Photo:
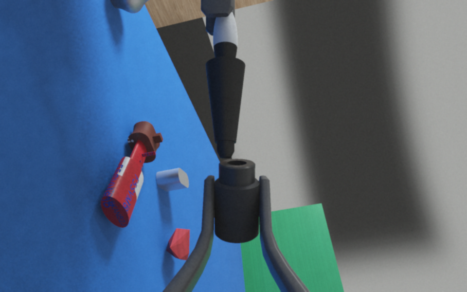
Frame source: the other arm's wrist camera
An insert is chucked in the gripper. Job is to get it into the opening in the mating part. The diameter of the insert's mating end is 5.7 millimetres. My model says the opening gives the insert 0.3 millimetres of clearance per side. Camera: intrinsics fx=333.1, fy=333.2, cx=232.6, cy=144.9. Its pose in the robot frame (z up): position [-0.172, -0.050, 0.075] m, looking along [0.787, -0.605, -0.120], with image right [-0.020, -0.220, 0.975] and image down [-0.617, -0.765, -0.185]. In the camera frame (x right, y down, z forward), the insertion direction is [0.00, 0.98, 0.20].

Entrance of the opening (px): [236, 162]
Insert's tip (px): [225, 157]
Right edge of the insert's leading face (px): [231, 157]
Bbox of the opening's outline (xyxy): [227, 160, 246, 165]
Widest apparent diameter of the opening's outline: 19 px
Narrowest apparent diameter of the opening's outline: 5 px
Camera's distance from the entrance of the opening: 10.5 cm
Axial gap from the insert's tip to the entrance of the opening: 1.7 mm
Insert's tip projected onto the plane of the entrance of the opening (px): [225, 162]
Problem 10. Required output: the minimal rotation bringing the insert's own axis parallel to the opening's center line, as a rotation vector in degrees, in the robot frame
[0, -6, 24]
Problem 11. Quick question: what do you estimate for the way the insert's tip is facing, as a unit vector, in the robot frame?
[-0.77, -0.62, -0.15]
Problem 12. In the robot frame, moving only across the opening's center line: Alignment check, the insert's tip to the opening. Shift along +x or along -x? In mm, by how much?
-x, 0.1 mm
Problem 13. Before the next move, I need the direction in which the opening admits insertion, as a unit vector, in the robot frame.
[-0.44, -0.87, -0.21]
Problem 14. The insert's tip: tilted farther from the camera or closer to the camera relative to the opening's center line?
Closer
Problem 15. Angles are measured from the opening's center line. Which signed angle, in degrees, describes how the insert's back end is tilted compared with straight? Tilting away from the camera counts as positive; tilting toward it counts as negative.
+24°
